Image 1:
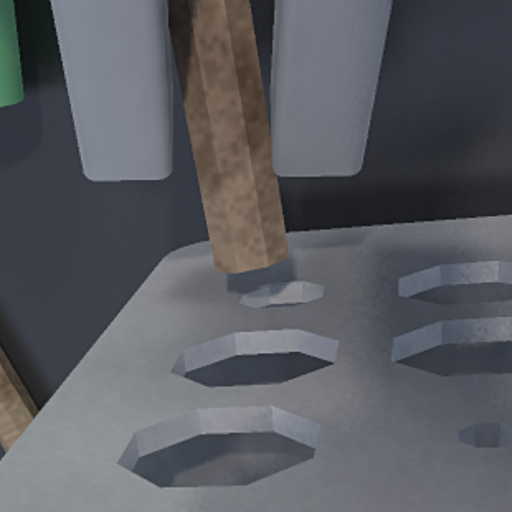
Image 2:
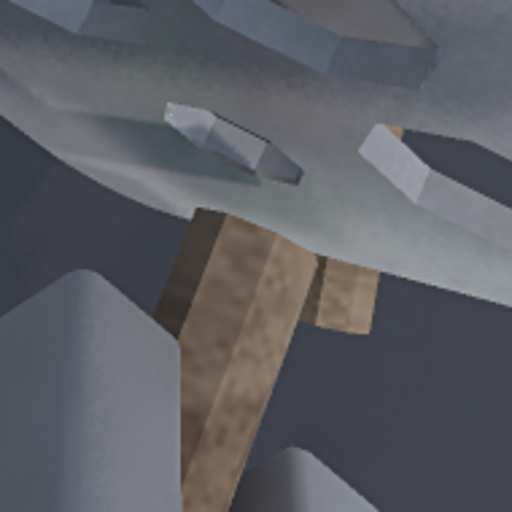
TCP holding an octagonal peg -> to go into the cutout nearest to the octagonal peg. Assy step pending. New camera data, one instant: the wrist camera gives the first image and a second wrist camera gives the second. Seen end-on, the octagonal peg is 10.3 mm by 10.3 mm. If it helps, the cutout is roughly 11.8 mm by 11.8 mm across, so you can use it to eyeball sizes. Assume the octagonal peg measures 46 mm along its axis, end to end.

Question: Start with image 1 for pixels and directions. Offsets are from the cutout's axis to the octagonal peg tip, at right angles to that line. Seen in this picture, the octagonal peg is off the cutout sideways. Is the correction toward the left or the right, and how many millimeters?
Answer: Toward the right, 3.7 mm
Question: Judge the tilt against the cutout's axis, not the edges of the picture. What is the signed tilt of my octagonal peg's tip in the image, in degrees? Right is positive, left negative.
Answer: 5°
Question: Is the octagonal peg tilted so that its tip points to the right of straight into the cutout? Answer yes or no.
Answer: yes
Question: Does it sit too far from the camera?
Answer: No.
